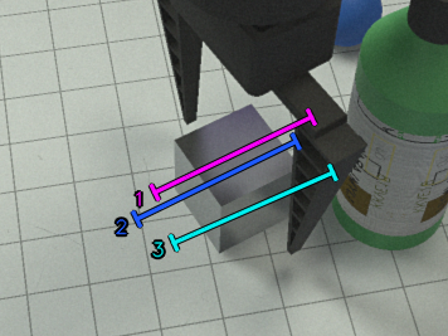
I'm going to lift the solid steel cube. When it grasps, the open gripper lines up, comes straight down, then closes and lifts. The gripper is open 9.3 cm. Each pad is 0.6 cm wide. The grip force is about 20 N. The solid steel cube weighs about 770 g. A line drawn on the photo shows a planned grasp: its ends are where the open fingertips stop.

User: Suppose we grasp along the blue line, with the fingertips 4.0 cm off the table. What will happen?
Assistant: It's held firmly, and lifts cleanly.
